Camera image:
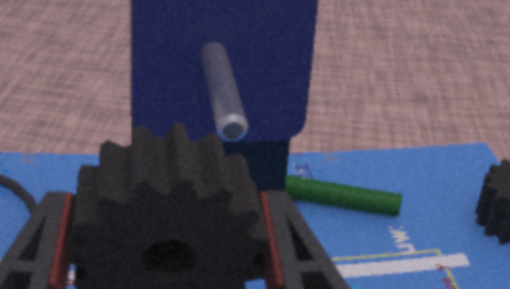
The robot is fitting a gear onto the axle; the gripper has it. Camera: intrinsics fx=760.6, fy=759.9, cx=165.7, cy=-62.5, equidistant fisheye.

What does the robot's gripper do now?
Shift the gear 20 mm to the right and 7 mm away from the viewer. Then guide it straight on.
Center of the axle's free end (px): (232, 130)
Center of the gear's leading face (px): (164, 200)
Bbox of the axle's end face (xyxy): [222, 122, 243, 139]
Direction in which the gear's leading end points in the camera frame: [-0.05, -0.28, 0.96]
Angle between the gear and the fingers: 2.9 degrees
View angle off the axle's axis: 33.4 degrees
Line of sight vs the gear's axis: 36.0 degrees
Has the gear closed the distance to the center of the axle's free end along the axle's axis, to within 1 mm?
No
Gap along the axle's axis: 36 mm
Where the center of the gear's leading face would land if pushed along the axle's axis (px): (156, 121)
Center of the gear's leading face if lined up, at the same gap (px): (253, 209)
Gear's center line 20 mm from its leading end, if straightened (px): (169, 257)
